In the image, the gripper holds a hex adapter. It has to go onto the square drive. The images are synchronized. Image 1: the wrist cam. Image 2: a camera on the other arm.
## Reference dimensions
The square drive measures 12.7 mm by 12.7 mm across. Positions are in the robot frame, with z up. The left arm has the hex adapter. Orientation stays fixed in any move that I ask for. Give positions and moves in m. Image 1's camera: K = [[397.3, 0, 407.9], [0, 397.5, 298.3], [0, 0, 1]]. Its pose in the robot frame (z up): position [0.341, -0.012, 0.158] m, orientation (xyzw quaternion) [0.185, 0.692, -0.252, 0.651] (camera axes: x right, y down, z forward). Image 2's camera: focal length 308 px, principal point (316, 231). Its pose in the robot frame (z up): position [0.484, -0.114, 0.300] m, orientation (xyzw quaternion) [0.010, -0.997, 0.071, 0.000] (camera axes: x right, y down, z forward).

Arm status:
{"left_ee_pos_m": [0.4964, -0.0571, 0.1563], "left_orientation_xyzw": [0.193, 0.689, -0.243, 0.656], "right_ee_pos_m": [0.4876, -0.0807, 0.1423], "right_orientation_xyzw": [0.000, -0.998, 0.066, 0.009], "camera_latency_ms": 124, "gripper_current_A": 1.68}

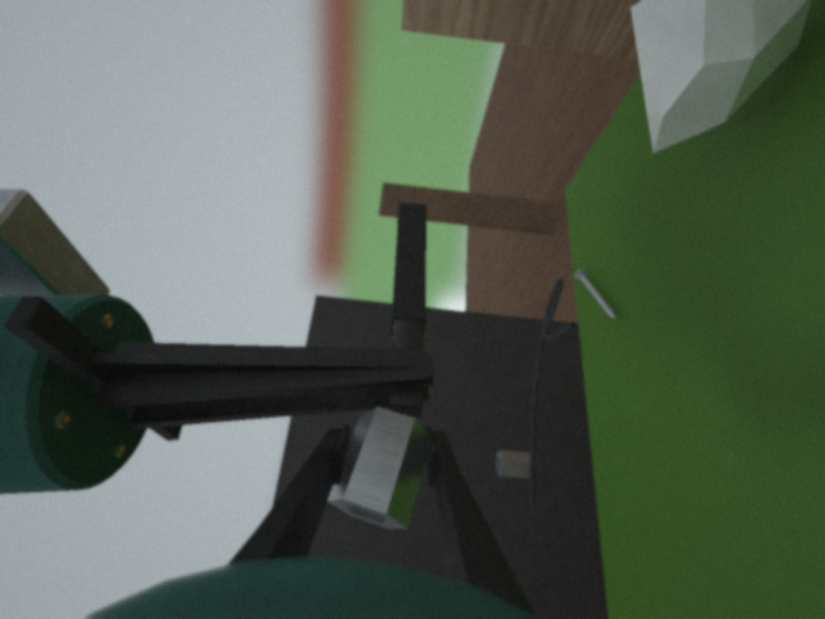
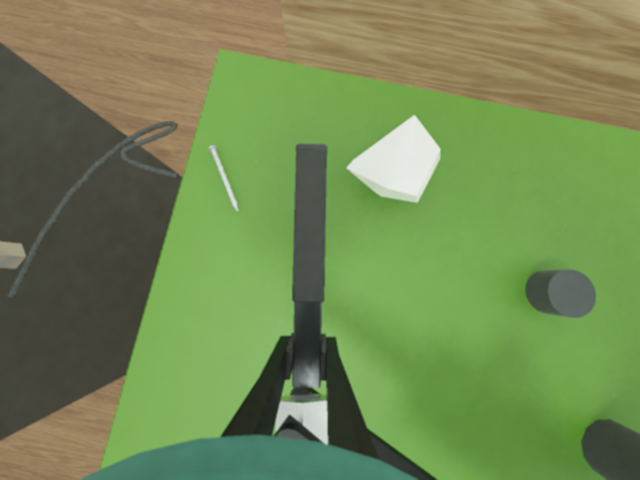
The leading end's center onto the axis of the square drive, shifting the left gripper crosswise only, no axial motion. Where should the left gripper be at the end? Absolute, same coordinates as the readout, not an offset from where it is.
[0.4963, -0.0572, 0.1531]
